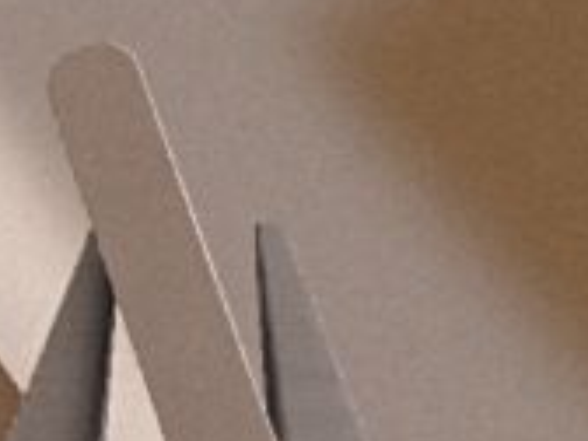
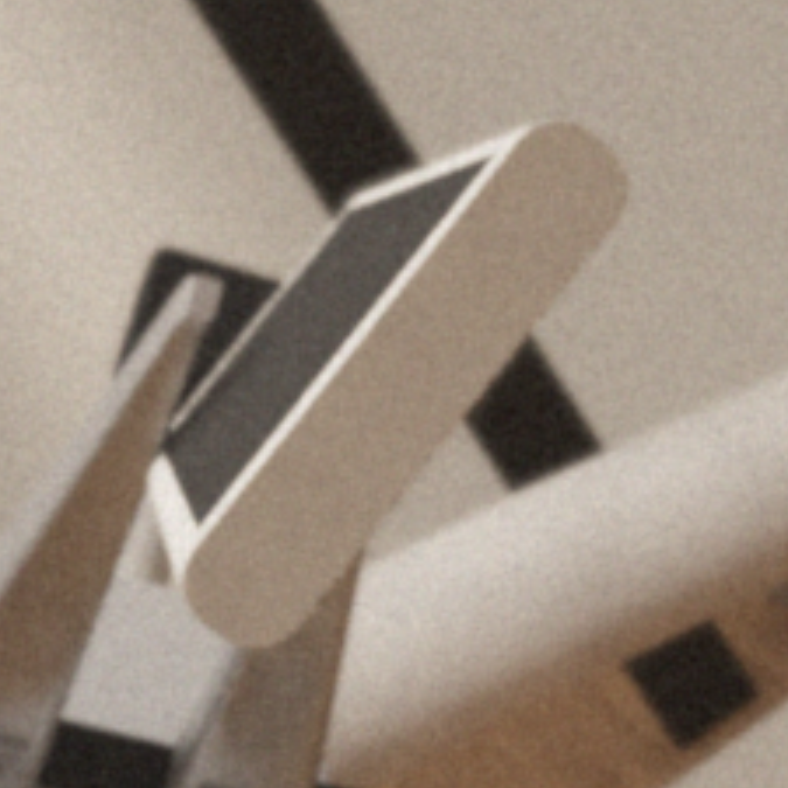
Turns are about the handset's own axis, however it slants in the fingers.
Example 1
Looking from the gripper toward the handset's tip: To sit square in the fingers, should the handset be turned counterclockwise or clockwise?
Clockwise

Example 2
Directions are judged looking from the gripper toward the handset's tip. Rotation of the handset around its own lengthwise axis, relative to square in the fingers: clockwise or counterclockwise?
Counterclockwise

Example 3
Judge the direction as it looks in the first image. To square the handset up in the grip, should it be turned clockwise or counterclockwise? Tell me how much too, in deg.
21° clockwise
